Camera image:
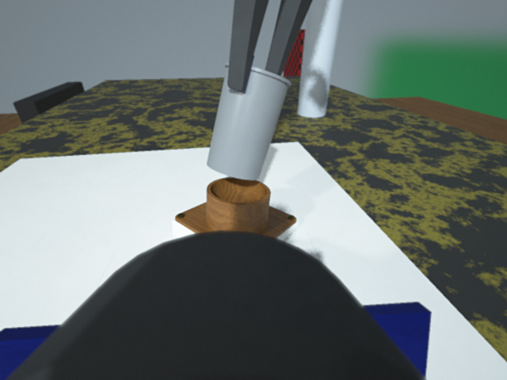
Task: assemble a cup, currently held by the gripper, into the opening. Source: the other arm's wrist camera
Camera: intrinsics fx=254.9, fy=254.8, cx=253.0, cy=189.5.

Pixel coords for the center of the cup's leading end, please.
(233, 169)
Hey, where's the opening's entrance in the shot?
(239, 189)
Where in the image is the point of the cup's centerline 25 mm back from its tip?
(241, 140)
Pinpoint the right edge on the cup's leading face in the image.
(259, 176)
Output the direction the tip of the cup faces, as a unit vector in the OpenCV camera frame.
[-0.27, 0.92, 0.29]
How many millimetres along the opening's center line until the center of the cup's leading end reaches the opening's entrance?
16.3 mm
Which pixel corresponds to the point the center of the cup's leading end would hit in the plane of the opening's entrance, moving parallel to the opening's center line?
(232, 187)
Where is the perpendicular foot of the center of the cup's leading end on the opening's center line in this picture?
(240, 171)
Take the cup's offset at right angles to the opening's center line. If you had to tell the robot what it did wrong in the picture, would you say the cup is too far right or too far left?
I'd say it's too far left.
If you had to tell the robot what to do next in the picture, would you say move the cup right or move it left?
I'd say move it right.
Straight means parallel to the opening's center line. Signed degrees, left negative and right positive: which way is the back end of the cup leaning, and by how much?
+11.2°
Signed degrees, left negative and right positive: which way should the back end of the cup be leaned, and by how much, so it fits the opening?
-11.2°
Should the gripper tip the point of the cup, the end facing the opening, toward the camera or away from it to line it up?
Away from it
